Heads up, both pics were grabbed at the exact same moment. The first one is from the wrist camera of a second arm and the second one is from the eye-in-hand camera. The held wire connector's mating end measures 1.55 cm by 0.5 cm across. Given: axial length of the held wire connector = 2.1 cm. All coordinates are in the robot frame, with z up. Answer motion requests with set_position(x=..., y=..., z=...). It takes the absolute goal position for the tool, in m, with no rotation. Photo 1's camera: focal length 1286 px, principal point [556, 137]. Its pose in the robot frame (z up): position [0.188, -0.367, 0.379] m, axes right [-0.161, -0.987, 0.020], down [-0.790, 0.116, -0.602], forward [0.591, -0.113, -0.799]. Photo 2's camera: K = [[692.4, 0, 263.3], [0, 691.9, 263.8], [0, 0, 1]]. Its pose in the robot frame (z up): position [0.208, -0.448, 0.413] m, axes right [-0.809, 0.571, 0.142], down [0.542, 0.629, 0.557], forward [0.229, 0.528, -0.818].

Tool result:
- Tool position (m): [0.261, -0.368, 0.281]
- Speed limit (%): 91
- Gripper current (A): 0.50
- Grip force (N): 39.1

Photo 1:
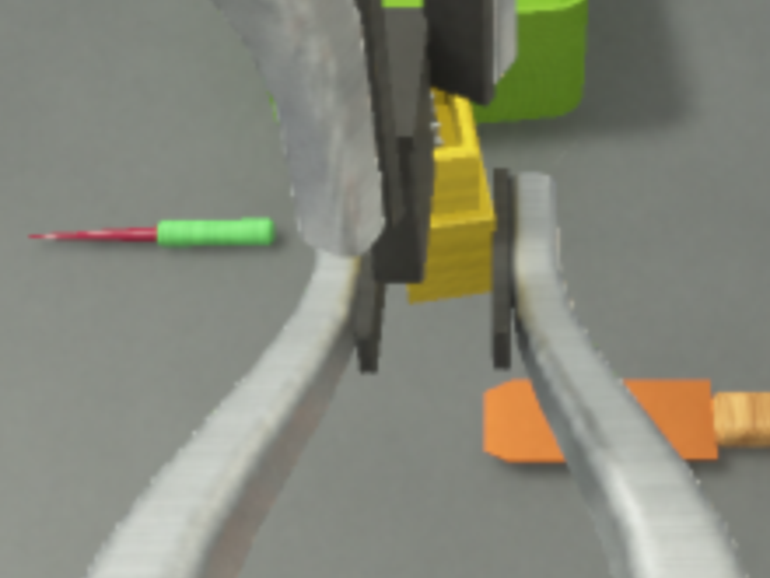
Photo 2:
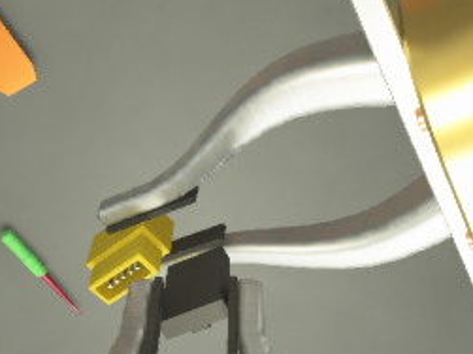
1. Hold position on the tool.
set_position(x=0.261, y=-0.368, z=0.281)
